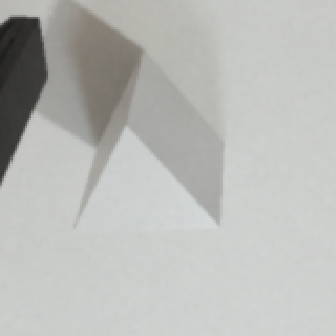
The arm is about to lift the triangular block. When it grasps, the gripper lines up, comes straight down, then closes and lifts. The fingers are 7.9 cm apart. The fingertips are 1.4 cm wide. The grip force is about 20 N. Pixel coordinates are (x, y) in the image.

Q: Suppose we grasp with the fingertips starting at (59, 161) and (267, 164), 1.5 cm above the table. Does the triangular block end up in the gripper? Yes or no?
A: Yes
